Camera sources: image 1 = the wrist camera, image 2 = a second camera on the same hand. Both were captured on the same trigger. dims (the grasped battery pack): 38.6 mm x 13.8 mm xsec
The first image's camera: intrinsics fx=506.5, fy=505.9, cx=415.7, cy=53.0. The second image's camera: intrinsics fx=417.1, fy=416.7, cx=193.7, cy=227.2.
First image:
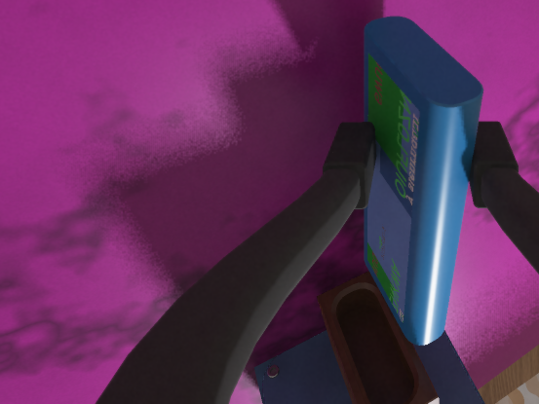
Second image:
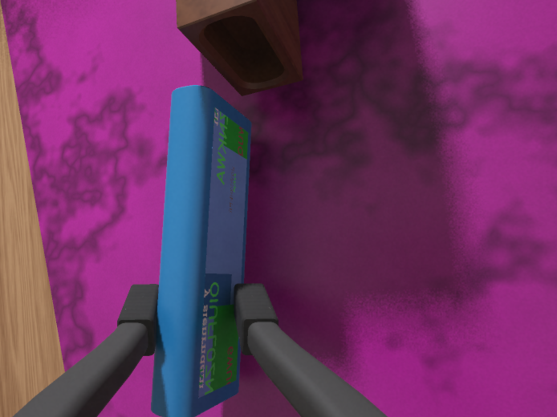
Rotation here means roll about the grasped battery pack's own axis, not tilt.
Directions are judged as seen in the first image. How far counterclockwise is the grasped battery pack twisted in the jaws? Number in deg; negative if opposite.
30

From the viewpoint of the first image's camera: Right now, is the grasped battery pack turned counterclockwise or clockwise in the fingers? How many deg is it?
Counterclockwise, 30 degrees

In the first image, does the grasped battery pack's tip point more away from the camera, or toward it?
Away
